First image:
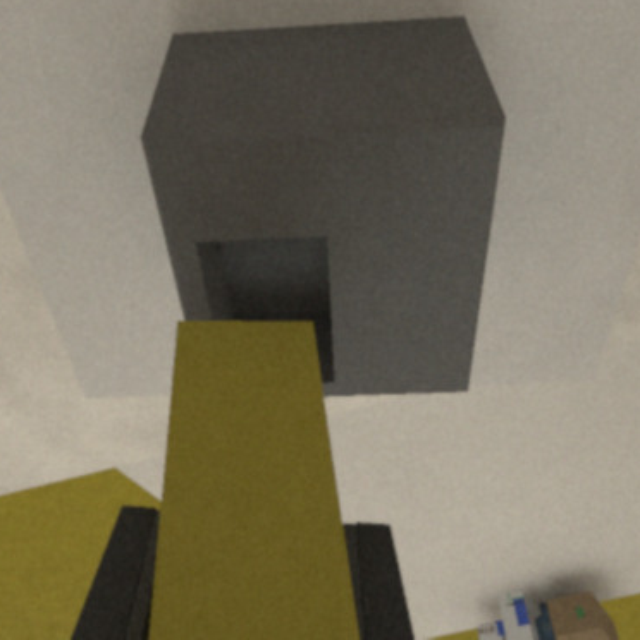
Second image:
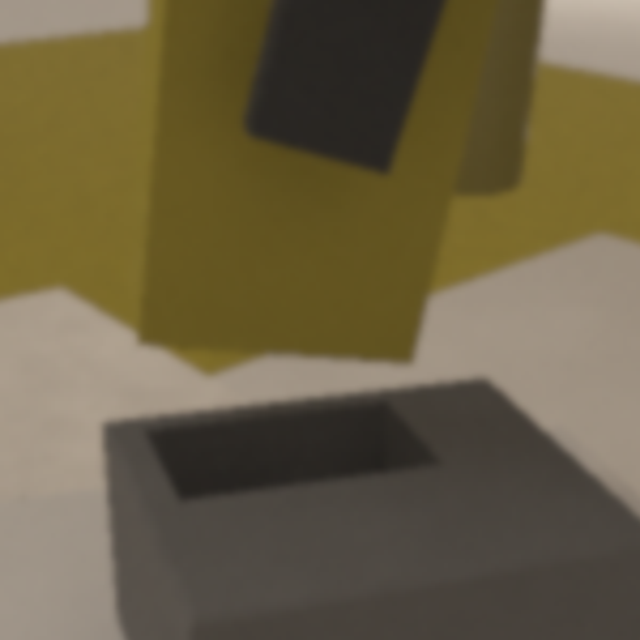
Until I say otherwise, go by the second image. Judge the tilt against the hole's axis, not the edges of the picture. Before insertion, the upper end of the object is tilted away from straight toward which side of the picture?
Right

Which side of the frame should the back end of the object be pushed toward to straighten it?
Left

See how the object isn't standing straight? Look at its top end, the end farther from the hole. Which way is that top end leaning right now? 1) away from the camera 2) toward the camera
2

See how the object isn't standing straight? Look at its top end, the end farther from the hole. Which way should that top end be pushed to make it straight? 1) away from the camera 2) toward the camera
1

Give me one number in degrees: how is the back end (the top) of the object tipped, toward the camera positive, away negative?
+3°

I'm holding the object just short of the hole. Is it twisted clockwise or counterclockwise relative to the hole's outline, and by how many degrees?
Clockwise, 8 degrees.

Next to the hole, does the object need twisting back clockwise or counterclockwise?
counterclockwise

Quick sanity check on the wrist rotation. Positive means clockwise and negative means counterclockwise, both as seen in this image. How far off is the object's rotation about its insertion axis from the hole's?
8°

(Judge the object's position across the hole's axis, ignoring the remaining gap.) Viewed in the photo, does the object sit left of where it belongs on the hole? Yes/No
Yes

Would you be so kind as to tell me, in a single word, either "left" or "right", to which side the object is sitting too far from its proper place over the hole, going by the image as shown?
left

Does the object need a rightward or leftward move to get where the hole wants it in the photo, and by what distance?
Rightward, 4.3 mm

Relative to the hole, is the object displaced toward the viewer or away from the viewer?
Away from the viewer

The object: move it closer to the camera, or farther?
Closer
